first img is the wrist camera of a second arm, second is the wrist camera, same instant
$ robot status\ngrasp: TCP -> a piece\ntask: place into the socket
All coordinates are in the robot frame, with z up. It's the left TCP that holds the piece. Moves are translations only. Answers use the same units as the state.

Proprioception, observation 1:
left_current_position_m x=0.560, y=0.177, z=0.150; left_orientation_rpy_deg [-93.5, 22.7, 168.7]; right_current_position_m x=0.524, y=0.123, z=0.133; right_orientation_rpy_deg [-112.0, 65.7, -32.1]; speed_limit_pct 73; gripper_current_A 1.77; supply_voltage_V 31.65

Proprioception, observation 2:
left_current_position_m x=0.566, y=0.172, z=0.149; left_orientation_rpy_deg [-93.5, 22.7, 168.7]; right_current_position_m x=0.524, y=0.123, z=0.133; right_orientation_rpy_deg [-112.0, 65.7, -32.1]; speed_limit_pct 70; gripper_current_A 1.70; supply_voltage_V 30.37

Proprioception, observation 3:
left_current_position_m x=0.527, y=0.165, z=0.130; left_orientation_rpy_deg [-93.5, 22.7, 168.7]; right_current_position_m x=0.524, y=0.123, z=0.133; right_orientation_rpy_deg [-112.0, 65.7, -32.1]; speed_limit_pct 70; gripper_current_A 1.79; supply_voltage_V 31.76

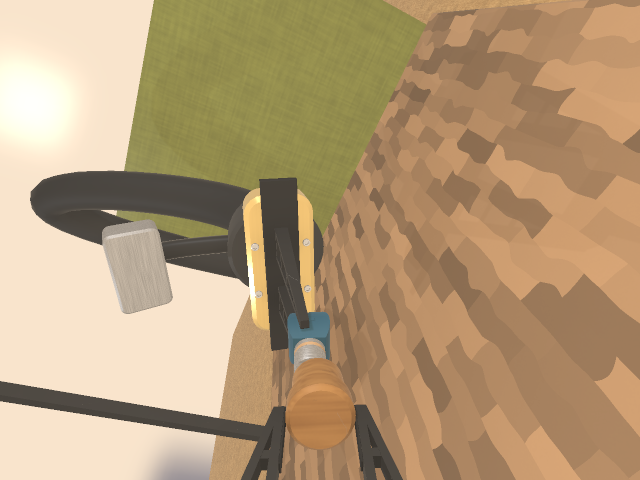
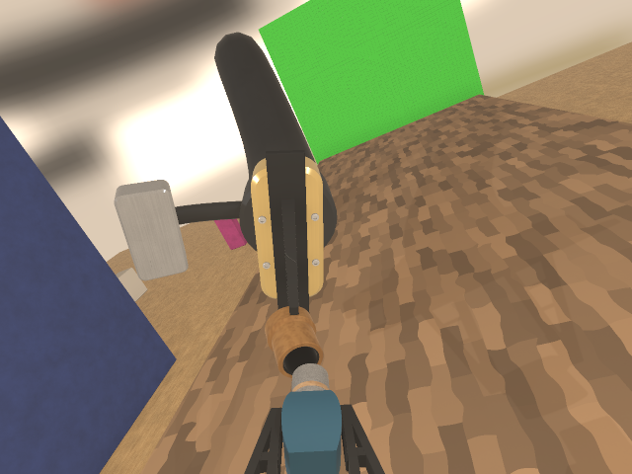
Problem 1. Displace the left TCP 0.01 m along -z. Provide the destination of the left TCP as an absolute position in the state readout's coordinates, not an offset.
x=0.527, y=0.165, z=0.120
